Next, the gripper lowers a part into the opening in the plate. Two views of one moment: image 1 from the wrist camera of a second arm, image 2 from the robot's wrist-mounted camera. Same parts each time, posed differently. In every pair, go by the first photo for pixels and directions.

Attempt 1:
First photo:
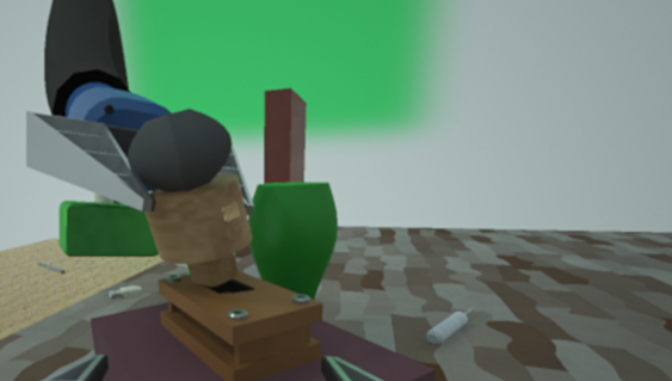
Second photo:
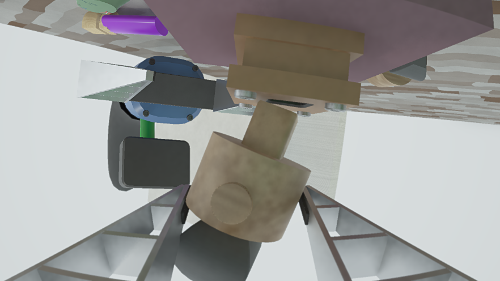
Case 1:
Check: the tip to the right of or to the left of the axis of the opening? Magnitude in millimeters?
5.4 mm left
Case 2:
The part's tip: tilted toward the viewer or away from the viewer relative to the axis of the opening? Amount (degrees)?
7° away
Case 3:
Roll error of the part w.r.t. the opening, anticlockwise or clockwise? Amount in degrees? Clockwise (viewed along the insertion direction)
11° anticlockwise
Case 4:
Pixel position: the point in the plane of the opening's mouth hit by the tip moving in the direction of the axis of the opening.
[213, 284]

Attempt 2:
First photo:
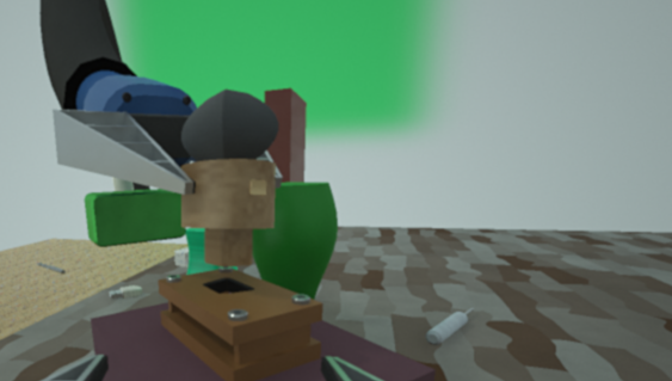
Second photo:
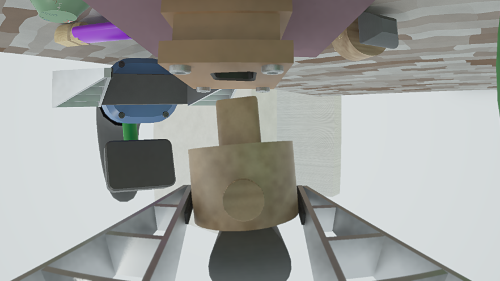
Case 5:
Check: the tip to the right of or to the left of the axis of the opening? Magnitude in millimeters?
0.1 mm right
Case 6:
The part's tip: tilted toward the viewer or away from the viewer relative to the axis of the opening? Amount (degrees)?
7° toward
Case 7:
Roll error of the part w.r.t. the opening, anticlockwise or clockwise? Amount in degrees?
0°
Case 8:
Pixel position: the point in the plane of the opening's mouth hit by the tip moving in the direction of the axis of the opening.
[226, 284]

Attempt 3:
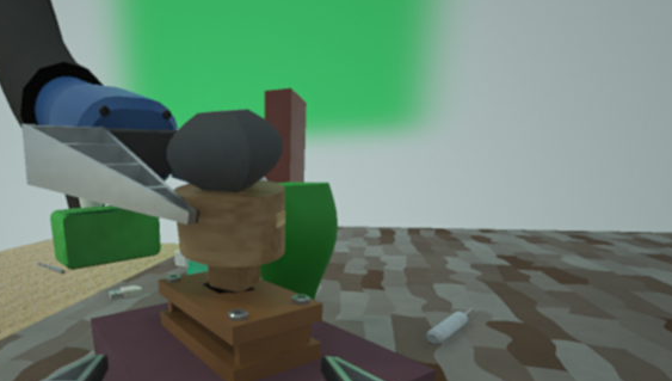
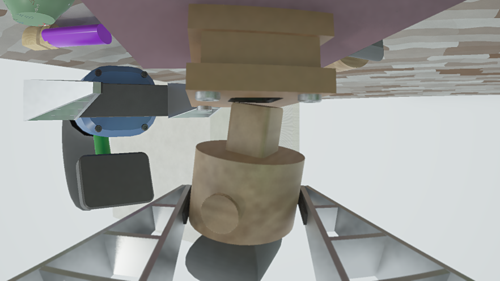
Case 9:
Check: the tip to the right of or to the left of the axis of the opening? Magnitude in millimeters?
2.5 mm right
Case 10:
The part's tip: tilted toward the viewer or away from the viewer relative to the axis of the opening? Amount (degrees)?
9° away
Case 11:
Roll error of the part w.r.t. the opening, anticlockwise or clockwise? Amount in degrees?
27° anticlockwise
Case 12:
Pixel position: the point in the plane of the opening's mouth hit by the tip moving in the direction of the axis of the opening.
[232, 286]
